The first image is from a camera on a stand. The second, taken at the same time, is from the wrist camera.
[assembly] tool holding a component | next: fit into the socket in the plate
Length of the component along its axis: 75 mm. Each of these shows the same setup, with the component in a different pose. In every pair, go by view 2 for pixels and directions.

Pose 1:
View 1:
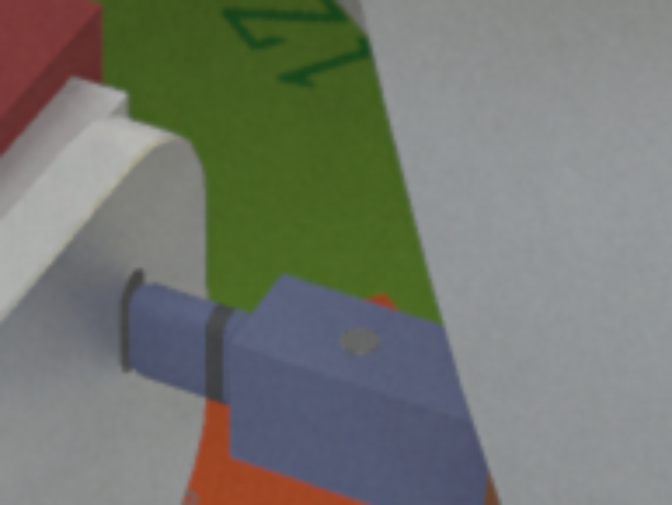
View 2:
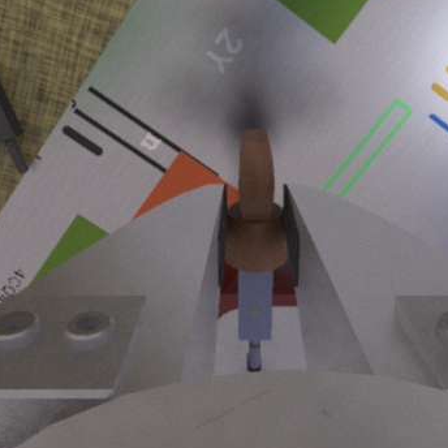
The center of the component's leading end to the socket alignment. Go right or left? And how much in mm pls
left, 0.2 mm
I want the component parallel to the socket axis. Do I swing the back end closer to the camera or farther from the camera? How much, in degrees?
0 deg
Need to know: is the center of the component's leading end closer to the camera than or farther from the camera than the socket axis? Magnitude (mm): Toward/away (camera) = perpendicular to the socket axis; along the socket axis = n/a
farther, 0.2 mm
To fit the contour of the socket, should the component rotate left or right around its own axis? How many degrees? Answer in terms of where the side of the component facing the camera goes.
0 deg
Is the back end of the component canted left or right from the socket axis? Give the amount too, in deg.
0 deg

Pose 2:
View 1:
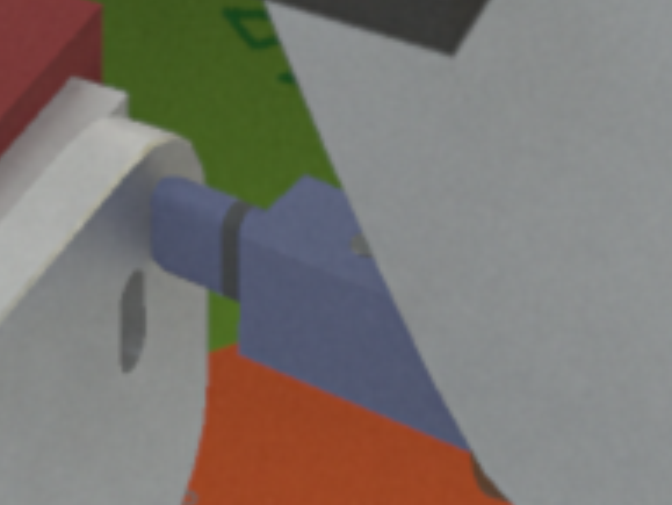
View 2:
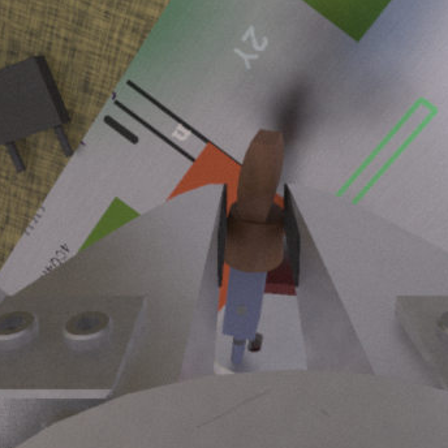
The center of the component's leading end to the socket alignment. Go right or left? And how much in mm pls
right, 5.9 mm
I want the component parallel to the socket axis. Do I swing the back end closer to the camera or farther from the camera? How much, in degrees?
farther, 2 deg
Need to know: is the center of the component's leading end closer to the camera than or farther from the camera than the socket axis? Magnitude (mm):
closer, 7.5 mm
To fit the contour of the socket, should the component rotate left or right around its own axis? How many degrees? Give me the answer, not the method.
right, 1 deg
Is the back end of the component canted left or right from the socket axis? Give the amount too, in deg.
right, 7 deg

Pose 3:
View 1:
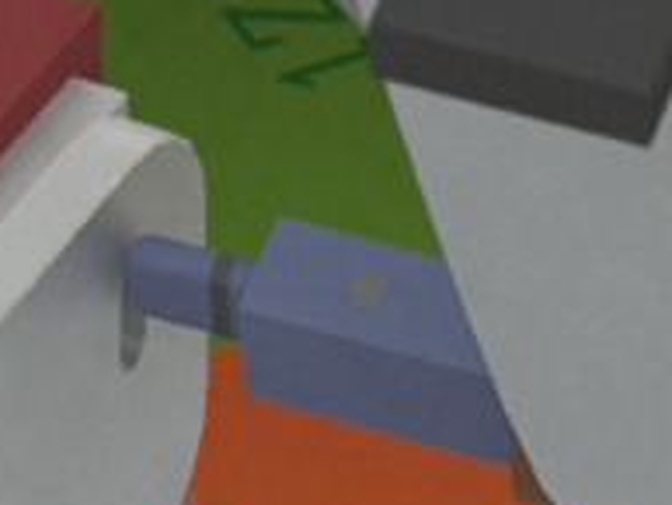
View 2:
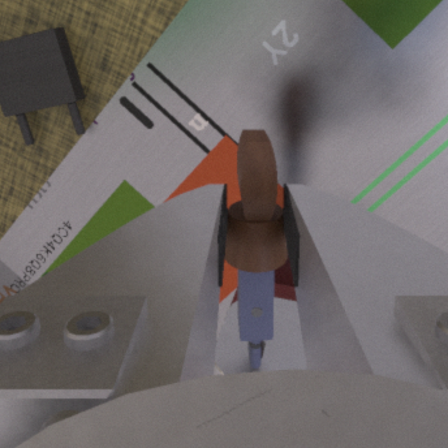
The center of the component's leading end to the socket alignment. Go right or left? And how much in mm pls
right, 0.5 mm
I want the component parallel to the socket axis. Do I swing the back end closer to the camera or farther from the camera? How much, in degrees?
closer, 2 deg
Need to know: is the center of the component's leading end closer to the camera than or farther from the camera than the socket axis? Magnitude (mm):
closer, 5.8 mm
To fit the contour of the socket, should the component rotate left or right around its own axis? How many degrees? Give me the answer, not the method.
left, 15 deg
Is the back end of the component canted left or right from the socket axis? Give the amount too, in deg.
left, 6 deg

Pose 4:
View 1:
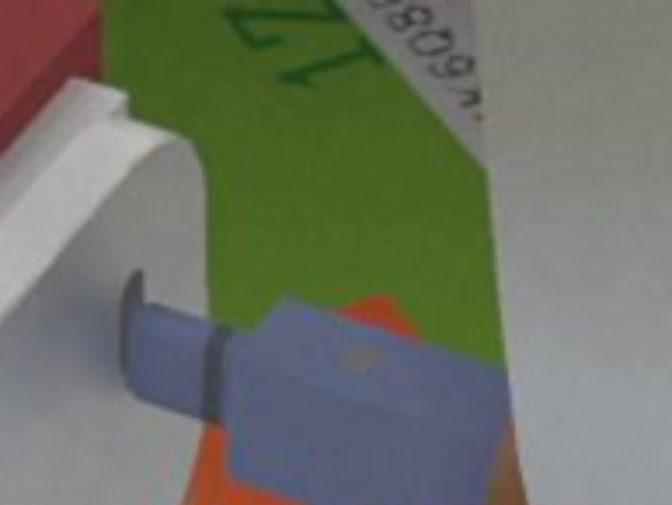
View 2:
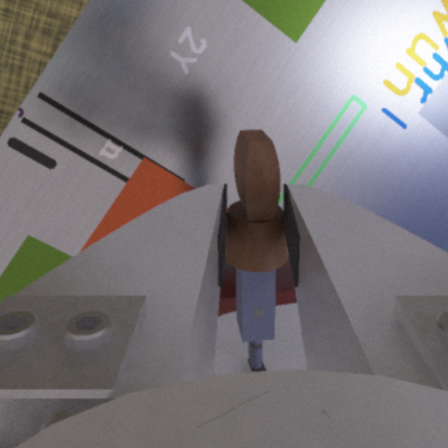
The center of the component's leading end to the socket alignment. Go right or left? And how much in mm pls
right, 0.8 mm
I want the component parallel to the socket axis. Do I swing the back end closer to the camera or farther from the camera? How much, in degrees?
0 deg
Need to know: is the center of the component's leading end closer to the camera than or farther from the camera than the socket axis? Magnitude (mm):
farther, 2.9 mm
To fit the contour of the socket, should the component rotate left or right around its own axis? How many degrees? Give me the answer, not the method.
right, 5 deg
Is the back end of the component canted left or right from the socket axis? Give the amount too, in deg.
0 deg
